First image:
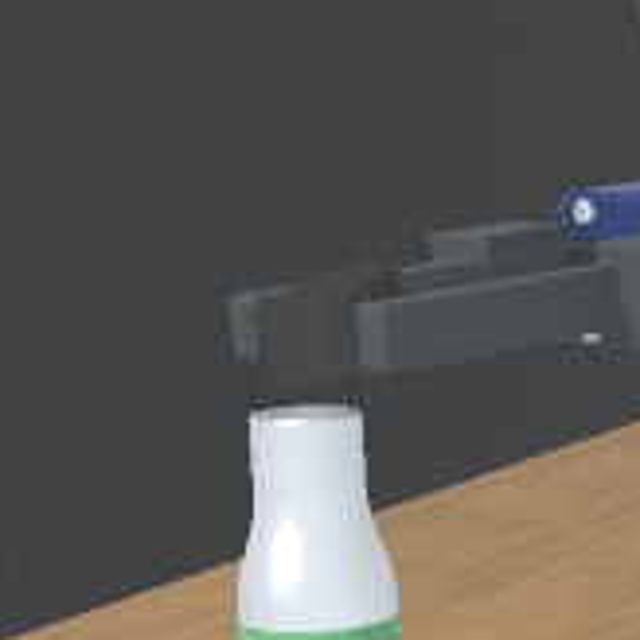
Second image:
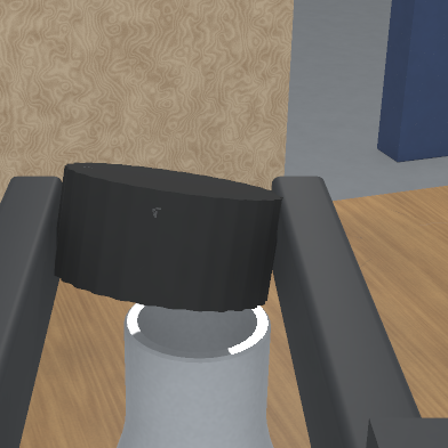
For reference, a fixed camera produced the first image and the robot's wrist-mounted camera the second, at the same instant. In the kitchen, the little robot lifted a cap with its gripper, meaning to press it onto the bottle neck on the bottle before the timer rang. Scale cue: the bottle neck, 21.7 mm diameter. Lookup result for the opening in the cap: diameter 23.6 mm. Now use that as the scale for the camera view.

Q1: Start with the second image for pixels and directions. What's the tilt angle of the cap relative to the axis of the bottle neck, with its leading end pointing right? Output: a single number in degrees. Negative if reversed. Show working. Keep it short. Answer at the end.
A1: Leading end at (159, 282)
10 mm back along its center line: (170, 210)
If it were straight, that would be at (159, 215)
The difference has a component of 10.5 px right
At about 7.51 px/mm, that's 10.5 / 7.51 = 1.4 mm
Its tail end leans asin(1.4 / 10) = 8° that way, so its leading end points left
Final answer: -8
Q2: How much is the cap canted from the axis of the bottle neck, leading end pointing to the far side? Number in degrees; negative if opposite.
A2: -17
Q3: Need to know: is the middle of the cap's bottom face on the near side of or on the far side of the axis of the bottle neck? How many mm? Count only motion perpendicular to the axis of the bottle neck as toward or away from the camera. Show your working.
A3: The second image: leading end at (159, 282), bottle neck at (197, 319)
The first image: leading end at (348, 357), bottle neck at (304, 413)
Let g be the gap along the axis, d the offset away from the second image's camera, and s the offset to the right in the second image
s ≈ -5.3 mm
In the second image it looks 5.0 mm out along the axis: 0.86 g + 0.51 d + 0.01 s = 5.0
In the first image it looks 9.0 mm across the axis (right is positive): -0.77 d - 0.64 s = 9.0
Solving: g = 10.2 mm, d = -7.3 mm
Final answer: near side, 7.3 mm
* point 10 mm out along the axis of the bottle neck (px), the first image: (301, 361)
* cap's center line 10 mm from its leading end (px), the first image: (329, 309)
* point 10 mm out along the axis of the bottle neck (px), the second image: (198, 259)
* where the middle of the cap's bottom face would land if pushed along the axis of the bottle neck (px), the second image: (160, 345)
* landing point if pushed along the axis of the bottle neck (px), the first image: (351, 410)
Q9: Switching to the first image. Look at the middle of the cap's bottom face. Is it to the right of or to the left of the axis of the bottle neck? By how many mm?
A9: right, 9.0 mm
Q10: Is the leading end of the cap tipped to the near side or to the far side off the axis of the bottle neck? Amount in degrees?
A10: far side, 5 deg
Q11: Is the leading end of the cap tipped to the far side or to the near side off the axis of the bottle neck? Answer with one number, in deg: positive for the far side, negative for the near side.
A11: 5
